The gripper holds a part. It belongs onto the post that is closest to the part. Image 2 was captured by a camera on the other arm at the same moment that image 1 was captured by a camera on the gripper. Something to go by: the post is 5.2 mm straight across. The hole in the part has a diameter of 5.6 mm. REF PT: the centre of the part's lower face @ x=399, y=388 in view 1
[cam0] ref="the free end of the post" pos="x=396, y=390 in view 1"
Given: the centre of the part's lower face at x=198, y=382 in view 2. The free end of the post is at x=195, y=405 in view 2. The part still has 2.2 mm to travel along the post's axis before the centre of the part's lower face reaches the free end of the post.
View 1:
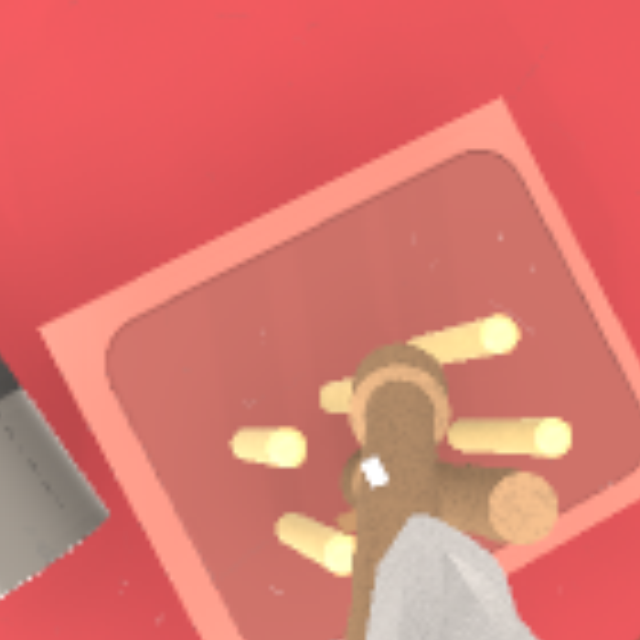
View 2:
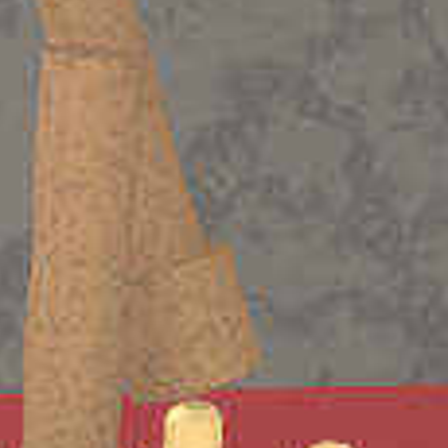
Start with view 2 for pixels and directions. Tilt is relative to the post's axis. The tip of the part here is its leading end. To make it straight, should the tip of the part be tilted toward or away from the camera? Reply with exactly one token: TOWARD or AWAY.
AWAY
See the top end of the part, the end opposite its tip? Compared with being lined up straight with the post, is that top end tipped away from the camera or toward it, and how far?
Away from the camera, 5 degrees.
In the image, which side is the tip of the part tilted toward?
Right
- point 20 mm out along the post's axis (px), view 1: x=430, y=386
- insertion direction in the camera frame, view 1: [-0.18, 0.08, 0.98]
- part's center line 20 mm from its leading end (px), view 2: x=136, y=175
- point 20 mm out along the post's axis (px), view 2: x=210, y=194
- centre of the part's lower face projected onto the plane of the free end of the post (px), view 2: x=196, y=404
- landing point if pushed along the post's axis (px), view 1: x=396, y=389
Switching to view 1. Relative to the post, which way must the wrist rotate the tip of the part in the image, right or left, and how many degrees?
Left, 11 degrees
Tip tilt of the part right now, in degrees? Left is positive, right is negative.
-11°
